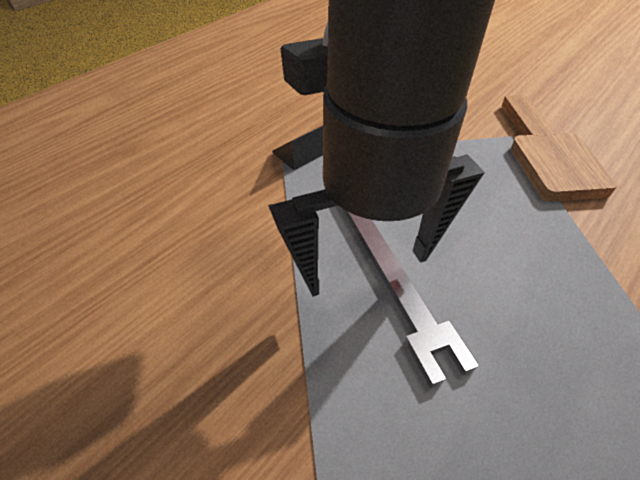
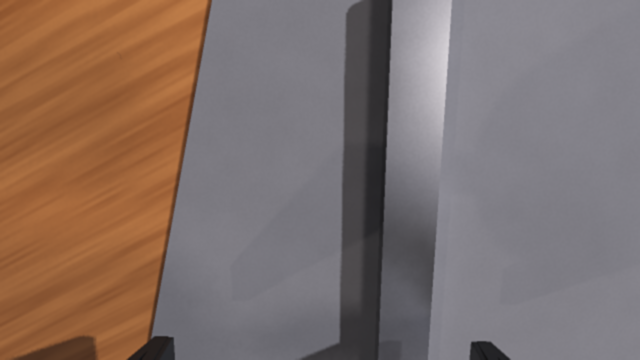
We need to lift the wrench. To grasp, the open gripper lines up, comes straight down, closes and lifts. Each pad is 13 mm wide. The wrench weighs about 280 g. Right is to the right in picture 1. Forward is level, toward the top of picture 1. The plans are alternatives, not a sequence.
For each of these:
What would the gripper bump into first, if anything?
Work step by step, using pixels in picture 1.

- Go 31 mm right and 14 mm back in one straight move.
Path of the gripper's tip: (367, 272) to (410, 287)
Height above the table: 27 mm to 27 mm
Nothing is in the way.
Answer: Nothing

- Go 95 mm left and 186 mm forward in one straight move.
Path of the gripper's tip: (367, 272) to (266, 131)
Height above the table: 27 mm to 27 mm
After 172 mm, a finger hits the wedge at (318, 128).
Answer: The wedge
